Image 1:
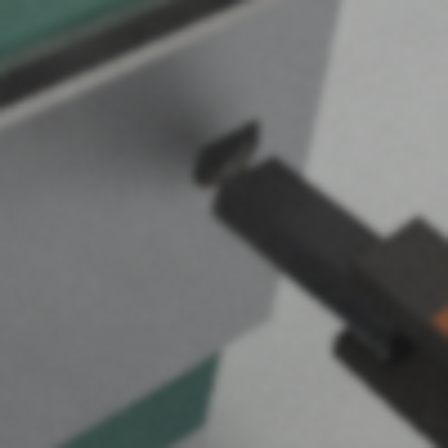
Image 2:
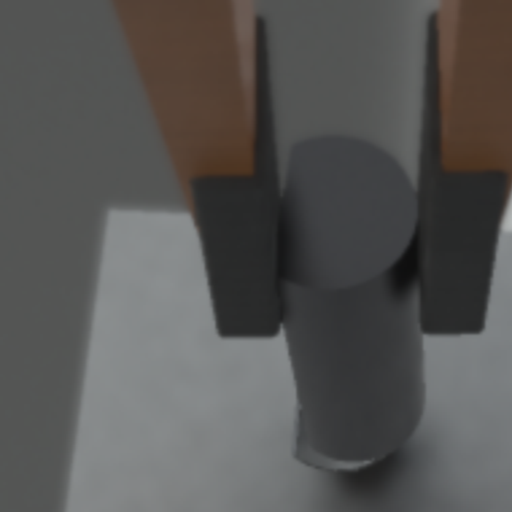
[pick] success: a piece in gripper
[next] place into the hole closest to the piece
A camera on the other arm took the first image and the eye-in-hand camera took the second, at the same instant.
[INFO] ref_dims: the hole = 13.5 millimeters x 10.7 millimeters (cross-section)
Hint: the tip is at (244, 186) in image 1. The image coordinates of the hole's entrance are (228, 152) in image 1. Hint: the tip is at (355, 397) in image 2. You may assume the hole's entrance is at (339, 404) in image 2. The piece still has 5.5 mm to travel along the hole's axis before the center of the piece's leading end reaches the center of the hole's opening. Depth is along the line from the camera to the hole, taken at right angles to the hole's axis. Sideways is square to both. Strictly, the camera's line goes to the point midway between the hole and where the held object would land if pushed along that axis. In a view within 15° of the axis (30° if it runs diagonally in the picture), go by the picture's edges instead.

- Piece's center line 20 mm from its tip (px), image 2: (342, 303)
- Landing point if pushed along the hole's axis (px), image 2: (357, 419)
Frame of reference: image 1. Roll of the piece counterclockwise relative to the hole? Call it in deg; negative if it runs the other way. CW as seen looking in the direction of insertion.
-2.5
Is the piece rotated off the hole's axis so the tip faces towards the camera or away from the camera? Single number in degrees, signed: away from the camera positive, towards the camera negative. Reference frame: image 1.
1.2
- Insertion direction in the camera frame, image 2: [0.06, 0.33, 0.94]
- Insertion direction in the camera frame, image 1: [-0.57, -0.48, 0.66]
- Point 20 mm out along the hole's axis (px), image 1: (321, 228)
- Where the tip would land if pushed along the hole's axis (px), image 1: (219, 165)
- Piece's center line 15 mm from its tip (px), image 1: (315, 241)
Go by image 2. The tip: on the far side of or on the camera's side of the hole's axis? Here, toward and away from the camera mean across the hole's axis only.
Camera's side
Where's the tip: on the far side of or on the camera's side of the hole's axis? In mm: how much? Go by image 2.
1.8 mm to the camera's side
